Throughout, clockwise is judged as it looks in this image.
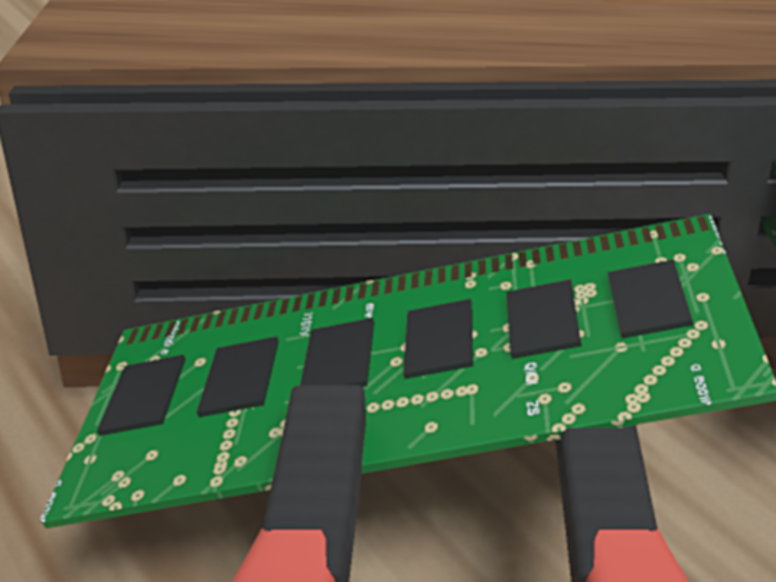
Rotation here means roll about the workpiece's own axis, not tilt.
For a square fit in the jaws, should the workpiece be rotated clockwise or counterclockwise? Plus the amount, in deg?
Clockwise, 14°

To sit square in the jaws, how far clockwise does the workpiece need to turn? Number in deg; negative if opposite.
14
